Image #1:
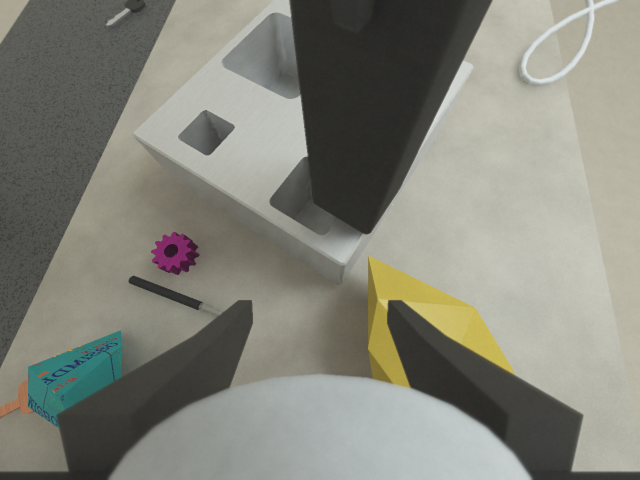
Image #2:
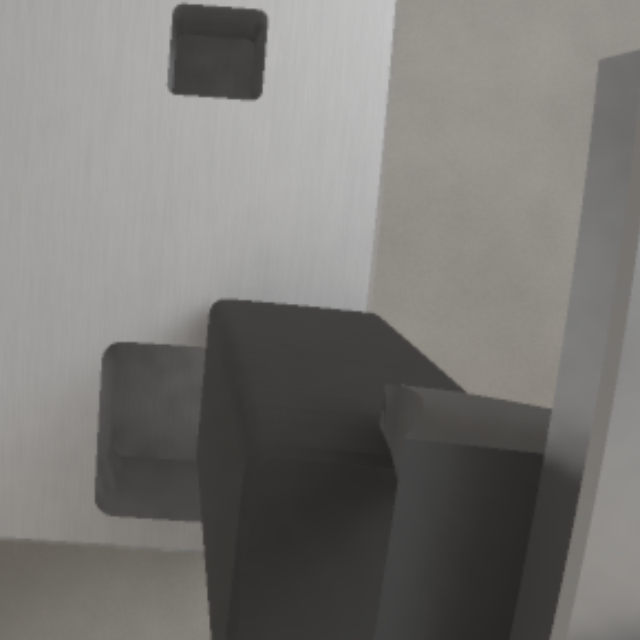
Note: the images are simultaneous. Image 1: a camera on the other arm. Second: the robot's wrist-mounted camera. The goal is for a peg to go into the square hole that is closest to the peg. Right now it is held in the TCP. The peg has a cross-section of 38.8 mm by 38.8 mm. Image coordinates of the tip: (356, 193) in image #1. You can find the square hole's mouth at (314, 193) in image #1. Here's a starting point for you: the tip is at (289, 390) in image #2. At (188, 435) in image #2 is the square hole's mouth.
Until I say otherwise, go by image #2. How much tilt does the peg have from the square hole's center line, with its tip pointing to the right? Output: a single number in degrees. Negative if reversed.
-1

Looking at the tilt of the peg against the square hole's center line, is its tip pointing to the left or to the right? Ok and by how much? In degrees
Left, 1 degree

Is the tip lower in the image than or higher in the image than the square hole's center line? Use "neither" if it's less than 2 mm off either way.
Higher

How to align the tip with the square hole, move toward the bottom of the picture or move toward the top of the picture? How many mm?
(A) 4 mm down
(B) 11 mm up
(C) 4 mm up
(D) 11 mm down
D

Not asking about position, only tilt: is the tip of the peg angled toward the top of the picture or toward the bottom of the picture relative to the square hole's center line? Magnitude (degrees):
Up, 1 degree

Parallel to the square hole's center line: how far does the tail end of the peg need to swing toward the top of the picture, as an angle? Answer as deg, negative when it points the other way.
+1
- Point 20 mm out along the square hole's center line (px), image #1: (312, 174)
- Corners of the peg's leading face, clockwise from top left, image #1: (347, 156), (399, 185), (367, 234), (313, 201)
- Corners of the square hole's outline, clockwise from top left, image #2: (102, 340), (286, 353), (269, 527), (93, 515)
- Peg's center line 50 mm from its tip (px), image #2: (317, 450)
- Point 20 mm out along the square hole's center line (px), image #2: (187, 457)
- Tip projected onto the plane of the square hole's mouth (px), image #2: (288, 388)
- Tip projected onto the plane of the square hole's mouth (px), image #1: (356, 195)

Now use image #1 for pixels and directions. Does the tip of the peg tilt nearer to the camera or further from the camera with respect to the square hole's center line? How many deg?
Further, 2 degrees

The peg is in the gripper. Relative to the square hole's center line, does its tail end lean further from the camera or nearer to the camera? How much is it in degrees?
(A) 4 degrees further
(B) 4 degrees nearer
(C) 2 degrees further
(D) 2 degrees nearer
D
